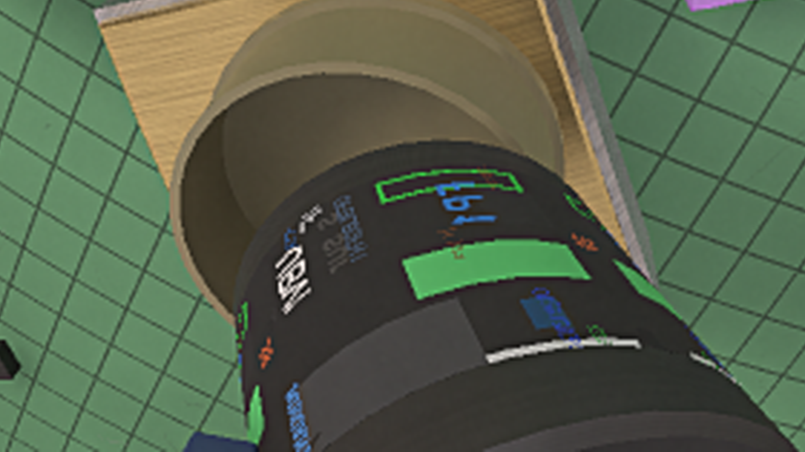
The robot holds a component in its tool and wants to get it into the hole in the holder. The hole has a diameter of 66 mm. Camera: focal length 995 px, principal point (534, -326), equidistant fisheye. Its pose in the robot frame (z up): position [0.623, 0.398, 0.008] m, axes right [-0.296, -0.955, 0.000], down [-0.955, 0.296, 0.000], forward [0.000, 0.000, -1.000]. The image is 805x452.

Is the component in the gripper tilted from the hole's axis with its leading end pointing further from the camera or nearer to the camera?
Further

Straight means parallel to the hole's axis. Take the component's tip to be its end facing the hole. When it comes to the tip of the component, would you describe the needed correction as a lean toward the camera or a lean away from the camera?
Toward

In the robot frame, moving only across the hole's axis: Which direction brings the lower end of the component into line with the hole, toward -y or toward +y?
+y

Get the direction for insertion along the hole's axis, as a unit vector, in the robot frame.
[0.00, 0.00, -1.00]

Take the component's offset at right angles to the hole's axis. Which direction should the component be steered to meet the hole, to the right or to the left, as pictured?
It should be steered to the left.

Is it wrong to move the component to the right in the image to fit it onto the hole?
Yes

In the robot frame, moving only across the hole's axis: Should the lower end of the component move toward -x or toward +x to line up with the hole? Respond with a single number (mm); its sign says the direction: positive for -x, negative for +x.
-9.0

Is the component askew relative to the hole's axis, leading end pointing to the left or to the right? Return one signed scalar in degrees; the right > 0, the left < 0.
-18

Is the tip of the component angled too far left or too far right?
Too far left

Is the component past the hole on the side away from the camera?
Yes

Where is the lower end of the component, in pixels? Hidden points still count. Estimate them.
(423, 297)

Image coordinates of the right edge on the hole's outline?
(540, 279)

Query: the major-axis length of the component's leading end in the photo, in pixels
348

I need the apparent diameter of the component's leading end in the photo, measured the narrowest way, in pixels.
272

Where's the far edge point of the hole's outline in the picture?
(328, 368)

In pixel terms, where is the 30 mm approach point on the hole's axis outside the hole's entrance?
(326, 338)

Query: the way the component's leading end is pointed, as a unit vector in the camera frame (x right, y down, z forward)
[-0.32, 0.01, 0.95]

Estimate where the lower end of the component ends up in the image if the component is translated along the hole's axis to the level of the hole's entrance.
(429, 267)

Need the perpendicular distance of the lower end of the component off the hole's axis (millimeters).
13.5
